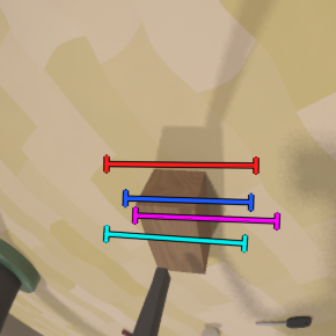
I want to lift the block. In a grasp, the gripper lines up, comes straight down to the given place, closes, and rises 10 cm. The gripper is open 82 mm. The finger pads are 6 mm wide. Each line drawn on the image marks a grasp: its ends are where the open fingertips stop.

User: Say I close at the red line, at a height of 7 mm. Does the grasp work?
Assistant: No
